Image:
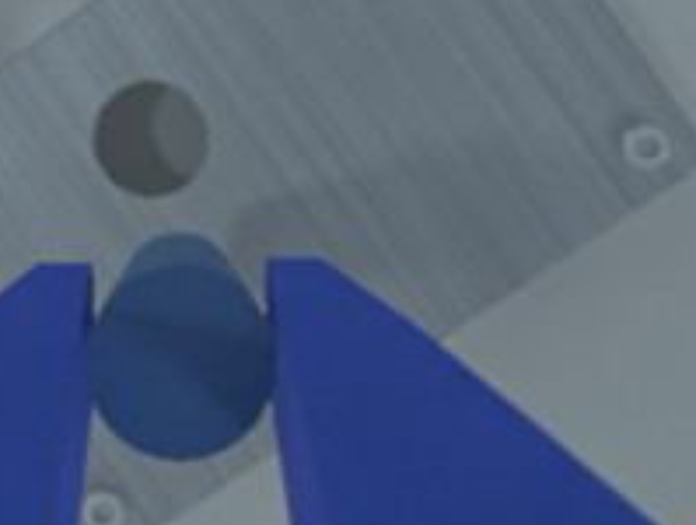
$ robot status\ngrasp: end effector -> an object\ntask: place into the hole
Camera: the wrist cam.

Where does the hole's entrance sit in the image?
(150, 139)
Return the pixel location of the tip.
(179, 291)
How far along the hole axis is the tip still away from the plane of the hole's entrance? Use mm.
Can't tell exactly from nearly end-on: probably 17 to 31 mm. A side view would help.
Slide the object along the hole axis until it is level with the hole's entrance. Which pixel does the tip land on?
(199, 247)
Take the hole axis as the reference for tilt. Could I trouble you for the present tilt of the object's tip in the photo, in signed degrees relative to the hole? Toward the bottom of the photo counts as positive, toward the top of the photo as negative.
+8°
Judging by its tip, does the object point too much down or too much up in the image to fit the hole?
down
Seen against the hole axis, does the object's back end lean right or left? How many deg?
right, 6 deg
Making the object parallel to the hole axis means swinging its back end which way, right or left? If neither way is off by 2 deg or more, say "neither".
left
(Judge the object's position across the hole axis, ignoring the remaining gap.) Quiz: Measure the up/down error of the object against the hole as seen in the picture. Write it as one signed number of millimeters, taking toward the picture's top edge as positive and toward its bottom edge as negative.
-12.1 mm
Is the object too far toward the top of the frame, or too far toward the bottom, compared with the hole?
Too far toward the bottom
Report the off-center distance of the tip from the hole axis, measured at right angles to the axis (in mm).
13.3 mm
